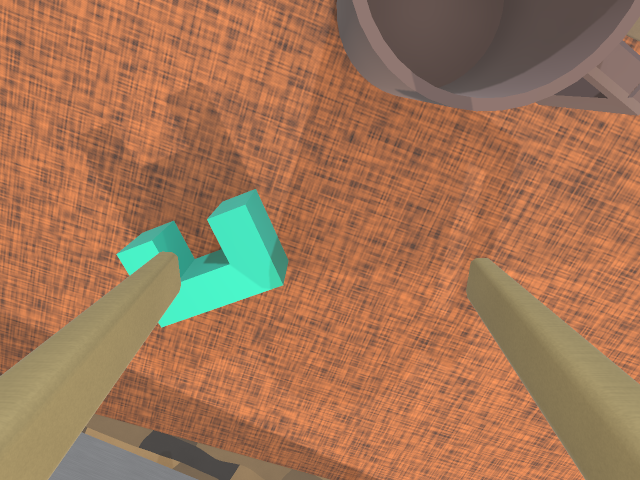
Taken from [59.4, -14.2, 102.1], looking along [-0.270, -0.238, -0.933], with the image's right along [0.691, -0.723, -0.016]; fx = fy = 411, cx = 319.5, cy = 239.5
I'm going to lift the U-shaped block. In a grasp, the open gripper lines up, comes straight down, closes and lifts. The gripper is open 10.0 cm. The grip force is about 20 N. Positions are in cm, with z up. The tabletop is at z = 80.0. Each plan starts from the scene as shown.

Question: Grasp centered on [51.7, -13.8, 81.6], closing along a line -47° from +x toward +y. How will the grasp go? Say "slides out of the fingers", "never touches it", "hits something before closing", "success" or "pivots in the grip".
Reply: slides out of the fingers

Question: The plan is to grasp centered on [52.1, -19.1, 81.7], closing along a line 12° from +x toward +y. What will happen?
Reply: A finger catches its edge, and pushes it aside.

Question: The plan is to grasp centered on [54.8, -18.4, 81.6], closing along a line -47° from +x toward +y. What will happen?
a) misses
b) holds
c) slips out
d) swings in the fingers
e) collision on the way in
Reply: e

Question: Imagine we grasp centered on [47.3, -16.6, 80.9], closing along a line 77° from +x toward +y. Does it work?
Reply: Yes.

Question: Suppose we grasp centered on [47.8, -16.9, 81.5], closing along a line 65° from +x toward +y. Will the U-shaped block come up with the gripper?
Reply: Yes.

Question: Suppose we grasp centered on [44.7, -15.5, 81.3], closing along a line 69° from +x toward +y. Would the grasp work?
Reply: Yes
